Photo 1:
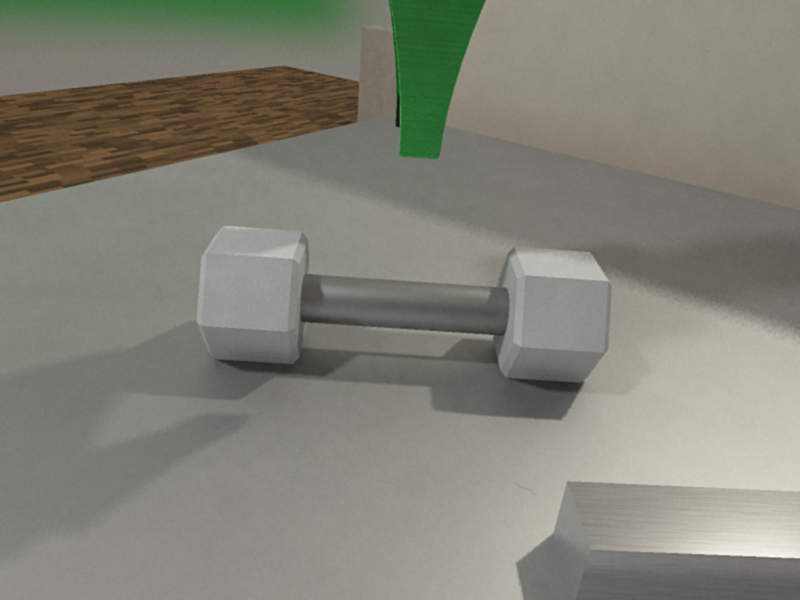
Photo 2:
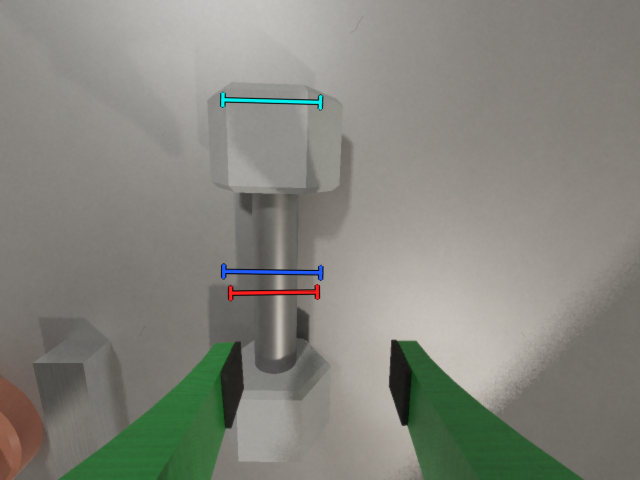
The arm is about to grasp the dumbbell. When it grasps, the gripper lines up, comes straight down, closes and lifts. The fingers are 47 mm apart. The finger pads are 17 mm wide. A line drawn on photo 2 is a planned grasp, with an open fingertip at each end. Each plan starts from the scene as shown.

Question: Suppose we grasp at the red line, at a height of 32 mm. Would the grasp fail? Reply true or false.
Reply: true

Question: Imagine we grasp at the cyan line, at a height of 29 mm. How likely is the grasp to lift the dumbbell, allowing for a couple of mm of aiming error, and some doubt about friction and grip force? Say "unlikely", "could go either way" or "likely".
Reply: unlikely

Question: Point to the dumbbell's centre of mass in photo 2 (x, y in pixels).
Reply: (275, 280)
